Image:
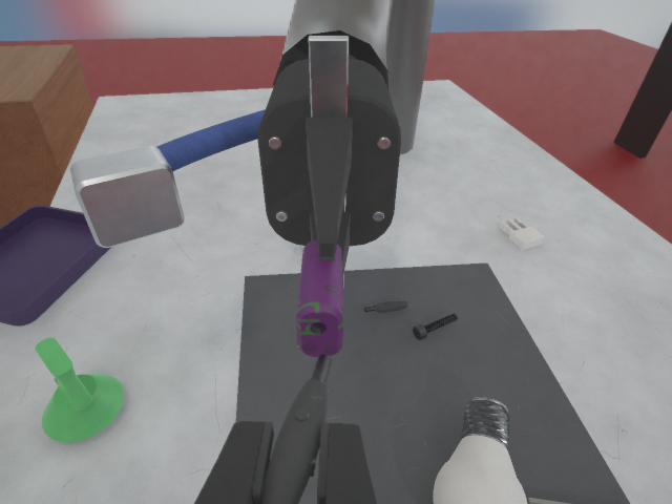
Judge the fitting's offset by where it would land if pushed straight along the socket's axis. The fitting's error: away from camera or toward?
Away from the camera.
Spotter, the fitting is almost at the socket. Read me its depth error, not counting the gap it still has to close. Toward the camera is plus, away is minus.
-4.0 mm
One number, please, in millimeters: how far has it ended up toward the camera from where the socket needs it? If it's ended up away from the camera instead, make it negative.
-4.0 mm
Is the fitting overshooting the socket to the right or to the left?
right
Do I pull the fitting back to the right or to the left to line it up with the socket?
left
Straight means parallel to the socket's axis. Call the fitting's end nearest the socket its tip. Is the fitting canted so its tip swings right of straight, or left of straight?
Right
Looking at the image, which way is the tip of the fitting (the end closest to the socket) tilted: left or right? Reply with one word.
right
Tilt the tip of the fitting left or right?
Left
